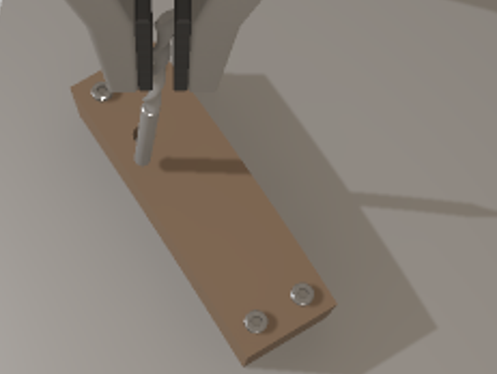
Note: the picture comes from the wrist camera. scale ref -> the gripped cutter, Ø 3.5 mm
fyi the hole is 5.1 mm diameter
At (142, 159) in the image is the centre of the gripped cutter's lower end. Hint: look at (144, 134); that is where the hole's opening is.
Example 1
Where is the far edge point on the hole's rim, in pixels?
(142, 124)
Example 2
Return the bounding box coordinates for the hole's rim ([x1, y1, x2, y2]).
[132, 124, 155, 144]
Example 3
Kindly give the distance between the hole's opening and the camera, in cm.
17.4 cm
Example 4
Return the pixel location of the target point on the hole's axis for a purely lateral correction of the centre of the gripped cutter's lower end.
(143, 129)
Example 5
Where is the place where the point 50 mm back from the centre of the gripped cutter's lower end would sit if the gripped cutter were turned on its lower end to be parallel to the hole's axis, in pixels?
(119, 39)
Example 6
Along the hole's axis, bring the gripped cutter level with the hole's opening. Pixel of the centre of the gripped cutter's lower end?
(143, 164)
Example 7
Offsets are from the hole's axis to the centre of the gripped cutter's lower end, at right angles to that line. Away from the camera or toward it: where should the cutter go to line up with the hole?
Away from it
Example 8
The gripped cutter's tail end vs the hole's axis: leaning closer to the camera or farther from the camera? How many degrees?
closer, 1 deg
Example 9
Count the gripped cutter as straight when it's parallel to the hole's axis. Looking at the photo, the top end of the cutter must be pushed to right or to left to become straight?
left
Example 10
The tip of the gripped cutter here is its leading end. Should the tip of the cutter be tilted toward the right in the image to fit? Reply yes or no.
yes
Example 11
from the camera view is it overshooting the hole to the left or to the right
to the left
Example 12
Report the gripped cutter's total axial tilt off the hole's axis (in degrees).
8 deg
